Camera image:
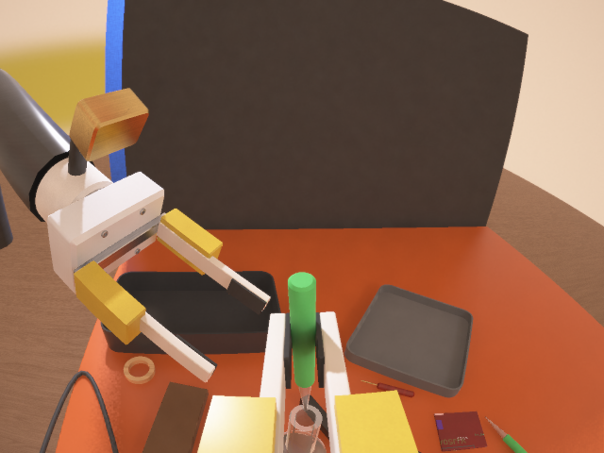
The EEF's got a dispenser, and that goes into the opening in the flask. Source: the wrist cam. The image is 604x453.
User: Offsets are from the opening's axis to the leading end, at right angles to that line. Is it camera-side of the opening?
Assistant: No.
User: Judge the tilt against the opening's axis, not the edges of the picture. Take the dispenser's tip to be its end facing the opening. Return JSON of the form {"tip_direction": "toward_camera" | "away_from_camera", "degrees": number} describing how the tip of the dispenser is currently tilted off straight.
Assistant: {"tip_direction": "away_from_camera", "degrees": 9}
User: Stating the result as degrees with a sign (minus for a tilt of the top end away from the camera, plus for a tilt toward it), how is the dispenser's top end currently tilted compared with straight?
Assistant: +9°
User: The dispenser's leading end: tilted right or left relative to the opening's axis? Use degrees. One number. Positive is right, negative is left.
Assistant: 5
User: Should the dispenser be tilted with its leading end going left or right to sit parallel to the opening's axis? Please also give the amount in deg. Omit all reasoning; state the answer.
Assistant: Left, 5 deg
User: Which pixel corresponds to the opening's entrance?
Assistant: (305, 417)
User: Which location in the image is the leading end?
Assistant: (305, 410)
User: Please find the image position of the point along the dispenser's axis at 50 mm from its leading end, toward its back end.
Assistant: (304, 363)
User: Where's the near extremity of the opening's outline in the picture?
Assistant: (304, 426)
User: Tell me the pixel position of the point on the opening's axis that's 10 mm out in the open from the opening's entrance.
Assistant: (307, 408)
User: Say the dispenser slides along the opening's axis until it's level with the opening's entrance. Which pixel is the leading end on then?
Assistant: (304, 414)
